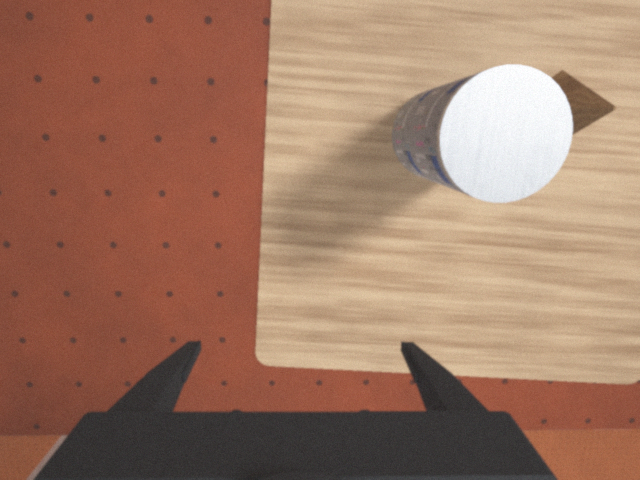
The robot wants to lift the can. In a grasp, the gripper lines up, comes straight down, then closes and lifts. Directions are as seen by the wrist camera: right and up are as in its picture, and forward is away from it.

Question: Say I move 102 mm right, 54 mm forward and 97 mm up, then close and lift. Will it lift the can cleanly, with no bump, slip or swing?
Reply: Yes.

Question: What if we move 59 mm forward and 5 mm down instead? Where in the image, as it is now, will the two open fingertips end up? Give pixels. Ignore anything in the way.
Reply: (230, 327) and (380, 328)
